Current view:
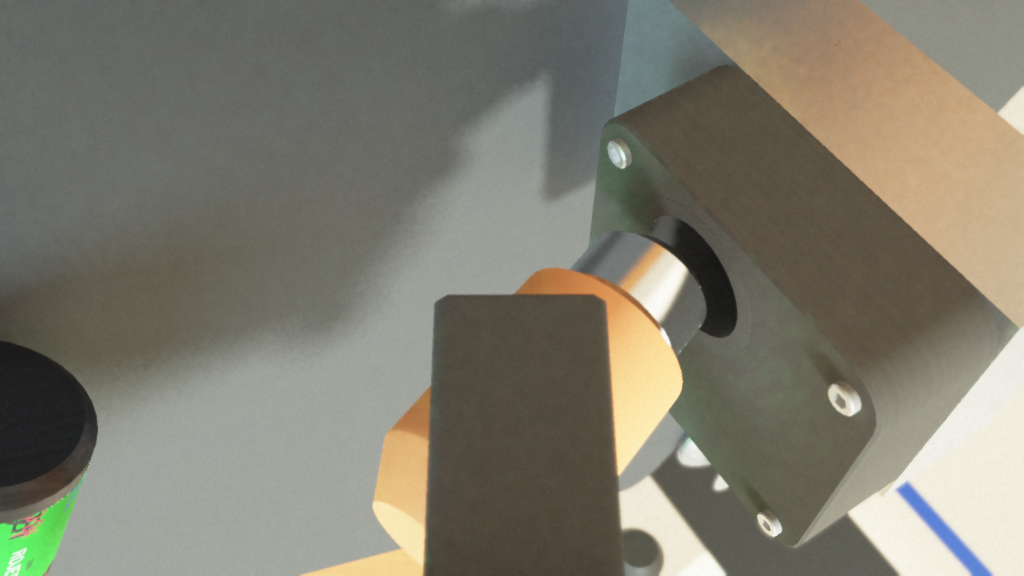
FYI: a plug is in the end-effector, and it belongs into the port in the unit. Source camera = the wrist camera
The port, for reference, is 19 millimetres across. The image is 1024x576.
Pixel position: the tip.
(658, 269)
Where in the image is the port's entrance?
(691, 277)
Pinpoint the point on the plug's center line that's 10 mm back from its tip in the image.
(617, 318)
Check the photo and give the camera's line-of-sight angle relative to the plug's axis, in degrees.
57 degrees
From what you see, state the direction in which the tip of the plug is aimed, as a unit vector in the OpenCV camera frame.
[0.61, -0.66, 0.45]
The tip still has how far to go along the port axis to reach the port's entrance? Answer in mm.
4.3 mm
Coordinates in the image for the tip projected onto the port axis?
(667, 291)
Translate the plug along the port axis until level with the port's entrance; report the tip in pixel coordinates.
(682, 256)
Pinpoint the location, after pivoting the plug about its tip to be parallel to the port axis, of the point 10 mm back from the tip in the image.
(598, 303)
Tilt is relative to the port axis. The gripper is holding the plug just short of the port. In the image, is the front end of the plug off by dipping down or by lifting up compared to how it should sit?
up
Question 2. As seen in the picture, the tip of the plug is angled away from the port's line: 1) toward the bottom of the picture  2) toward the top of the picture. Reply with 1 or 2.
2
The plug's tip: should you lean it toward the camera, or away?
toward
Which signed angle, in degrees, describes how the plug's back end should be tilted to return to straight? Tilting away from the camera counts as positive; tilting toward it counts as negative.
+9°
